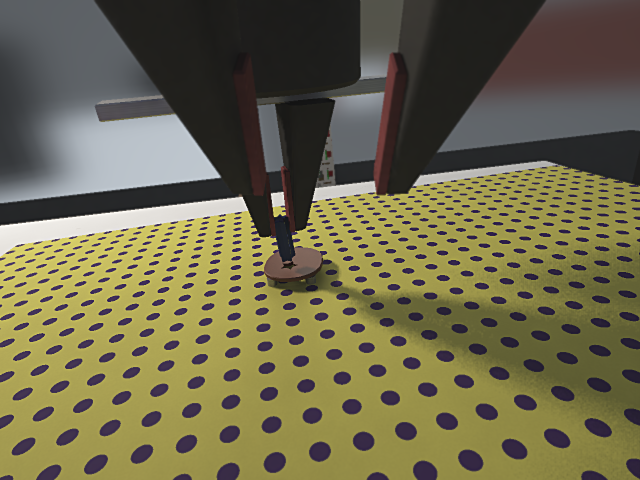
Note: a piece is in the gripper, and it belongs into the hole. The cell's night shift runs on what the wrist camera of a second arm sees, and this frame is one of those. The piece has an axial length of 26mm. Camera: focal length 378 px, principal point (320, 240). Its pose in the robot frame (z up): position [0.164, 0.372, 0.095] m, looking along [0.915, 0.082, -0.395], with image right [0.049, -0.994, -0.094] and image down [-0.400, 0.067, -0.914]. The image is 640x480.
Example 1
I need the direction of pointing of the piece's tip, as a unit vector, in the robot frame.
[0.28, 0.00, -0.96]
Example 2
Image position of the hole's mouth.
(289, 265)
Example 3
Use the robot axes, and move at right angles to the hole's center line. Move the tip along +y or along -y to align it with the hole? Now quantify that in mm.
0.1 mm +y
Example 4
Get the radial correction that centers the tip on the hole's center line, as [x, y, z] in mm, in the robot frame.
[0.9, 0.1, 0.0]
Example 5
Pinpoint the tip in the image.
(287, 258)
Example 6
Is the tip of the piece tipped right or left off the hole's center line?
right
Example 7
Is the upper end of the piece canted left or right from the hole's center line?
left
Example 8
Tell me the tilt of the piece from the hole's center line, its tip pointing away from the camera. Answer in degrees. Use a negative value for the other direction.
+16
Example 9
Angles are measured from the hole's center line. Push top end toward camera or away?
away
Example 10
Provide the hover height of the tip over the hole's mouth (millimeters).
4.8
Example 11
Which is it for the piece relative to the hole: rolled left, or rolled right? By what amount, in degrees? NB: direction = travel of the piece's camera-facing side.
Can't tell exactly from this view: somewhere between 14 degrees right and 44 degrees right. A closer look or another angle would help.
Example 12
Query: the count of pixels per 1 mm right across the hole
1.9
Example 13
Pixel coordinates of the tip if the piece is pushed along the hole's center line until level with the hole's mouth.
(288, 266)
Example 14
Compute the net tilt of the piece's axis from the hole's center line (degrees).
16
